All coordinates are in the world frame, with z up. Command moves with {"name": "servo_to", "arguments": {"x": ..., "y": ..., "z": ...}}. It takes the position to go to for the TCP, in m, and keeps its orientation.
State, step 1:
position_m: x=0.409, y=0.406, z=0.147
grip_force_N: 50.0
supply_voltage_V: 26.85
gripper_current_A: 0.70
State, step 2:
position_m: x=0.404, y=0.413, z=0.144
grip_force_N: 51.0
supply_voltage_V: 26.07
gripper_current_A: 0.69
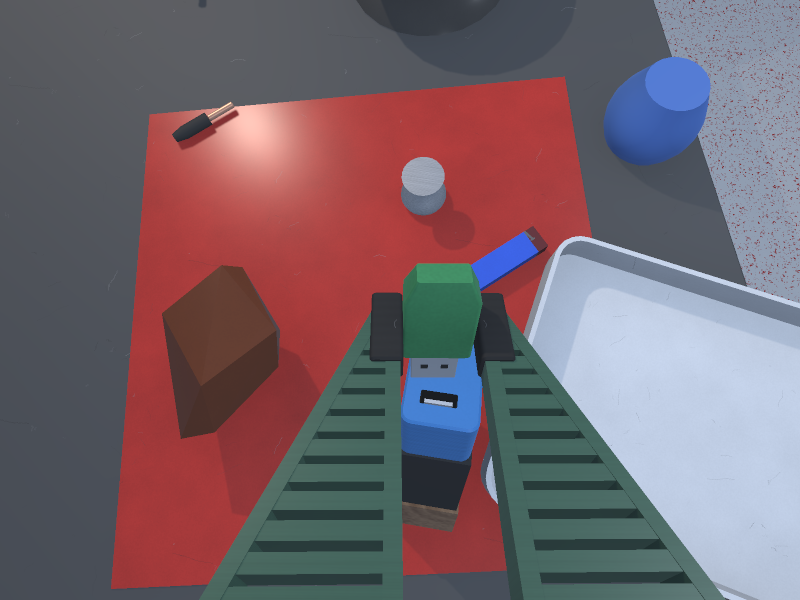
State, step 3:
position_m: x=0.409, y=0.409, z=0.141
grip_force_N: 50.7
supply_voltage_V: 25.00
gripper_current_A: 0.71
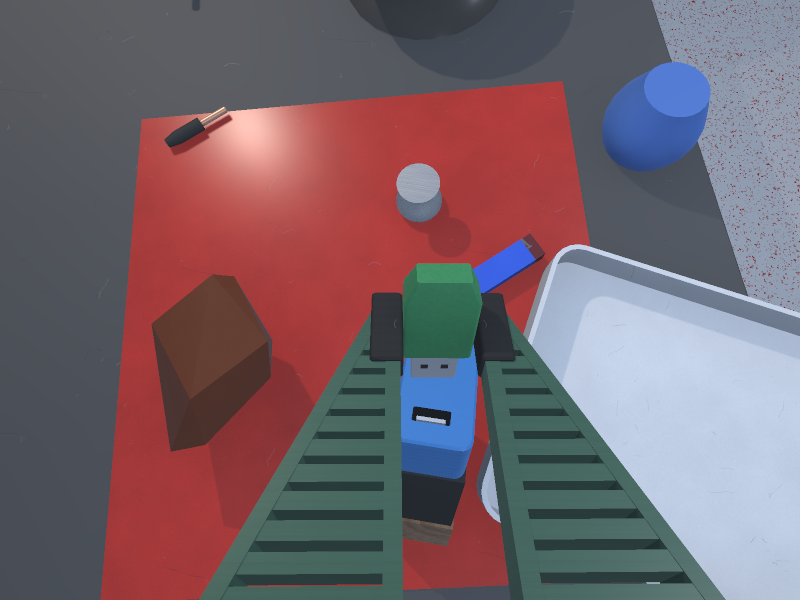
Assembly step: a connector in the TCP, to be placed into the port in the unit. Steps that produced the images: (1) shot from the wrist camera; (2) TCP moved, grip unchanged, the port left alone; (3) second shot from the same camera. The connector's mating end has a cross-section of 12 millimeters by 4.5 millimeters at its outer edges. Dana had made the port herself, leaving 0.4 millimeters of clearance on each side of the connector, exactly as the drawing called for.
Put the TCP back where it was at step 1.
{"name": "servo_to", "arguments": {"x": 0.409, "y": 0.406, "z": 0.147}}
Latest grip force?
50.7 N
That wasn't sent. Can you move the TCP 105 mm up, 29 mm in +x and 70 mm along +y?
{"name": "servo_to", "arguments": {"x": 0.438, "y": 0.479, "z": 0.246}}
